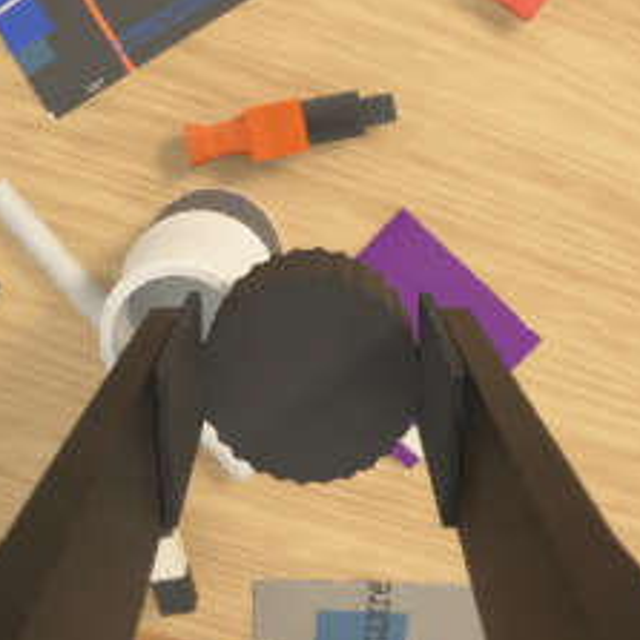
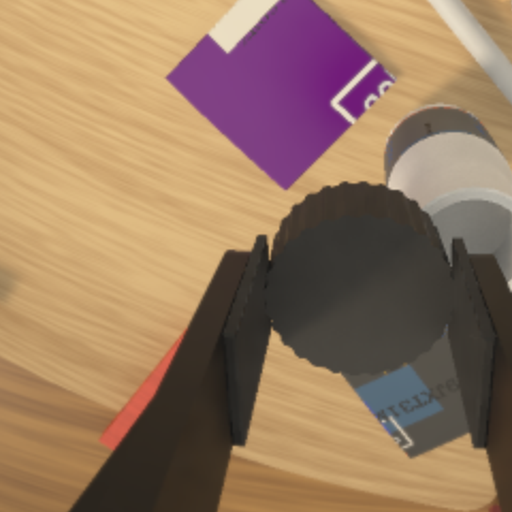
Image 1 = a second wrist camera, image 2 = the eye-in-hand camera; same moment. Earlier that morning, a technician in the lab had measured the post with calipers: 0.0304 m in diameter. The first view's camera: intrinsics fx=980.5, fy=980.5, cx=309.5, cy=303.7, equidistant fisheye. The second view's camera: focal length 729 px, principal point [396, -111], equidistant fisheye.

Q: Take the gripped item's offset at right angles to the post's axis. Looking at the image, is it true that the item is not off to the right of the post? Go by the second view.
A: Yes
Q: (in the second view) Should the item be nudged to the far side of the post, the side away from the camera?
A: Yes
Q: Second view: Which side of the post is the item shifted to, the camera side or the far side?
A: The camera side, 4.1 mm.
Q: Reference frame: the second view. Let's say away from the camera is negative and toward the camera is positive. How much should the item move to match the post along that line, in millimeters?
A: -4.1 mm
